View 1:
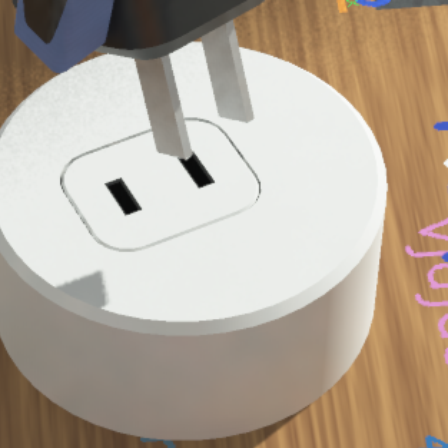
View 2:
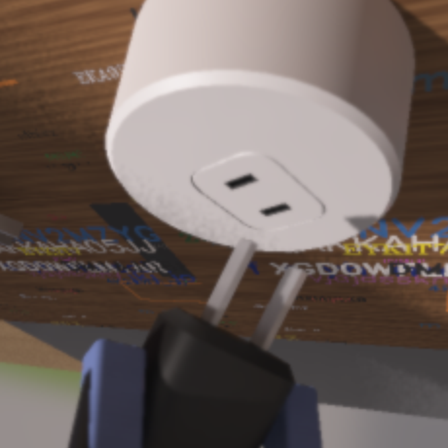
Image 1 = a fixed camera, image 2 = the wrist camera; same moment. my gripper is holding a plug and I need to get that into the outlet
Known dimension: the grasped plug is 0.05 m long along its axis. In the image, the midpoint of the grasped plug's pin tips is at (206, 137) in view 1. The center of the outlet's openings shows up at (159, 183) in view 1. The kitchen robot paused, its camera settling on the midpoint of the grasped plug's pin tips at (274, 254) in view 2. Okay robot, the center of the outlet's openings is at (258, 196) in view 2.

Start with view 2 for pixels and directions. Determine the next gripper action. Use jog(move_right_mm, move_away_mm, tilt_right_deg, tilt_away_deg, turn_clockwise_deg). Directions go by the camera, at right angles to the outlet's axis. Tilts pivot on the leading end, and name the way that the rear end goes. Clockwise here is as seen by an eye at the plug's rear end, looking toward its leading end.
jog(-5.5, 8.9, 17, -19, 18)
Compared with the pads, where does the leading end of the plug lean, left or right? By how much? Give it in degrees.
right, 9.6°
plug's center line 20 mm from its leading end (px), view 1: (177, 11)
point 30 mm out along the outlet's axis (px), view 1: (158, 39)
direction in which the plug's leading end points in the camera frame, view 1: [0.25, 0.85, 0.47]
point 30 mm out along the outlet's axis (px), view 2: (235, 320)
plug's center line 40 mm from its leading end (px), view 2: (186, 426)
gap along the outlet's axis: 18 mm
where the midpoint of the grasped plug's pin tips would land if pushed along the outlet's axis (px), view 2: (288, 177)
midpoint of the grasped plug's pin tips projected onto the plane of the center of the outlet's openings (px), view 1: (205, 219)
